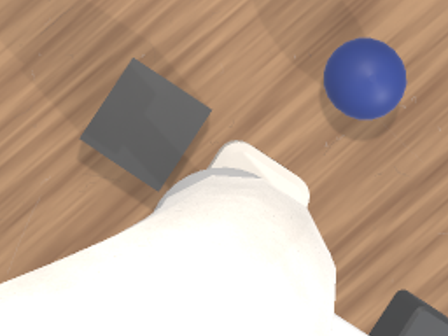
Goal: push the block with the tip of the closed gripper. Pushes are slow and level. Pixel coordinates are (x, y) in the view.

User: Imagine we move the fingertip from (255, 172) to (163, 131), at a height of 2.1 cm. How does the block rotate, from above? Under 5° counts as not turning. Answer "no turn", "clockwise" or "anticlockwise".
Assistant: no turn

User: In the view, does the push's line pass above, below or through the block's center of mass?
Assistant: Through it

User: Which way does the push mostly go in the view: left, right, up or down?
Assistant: left
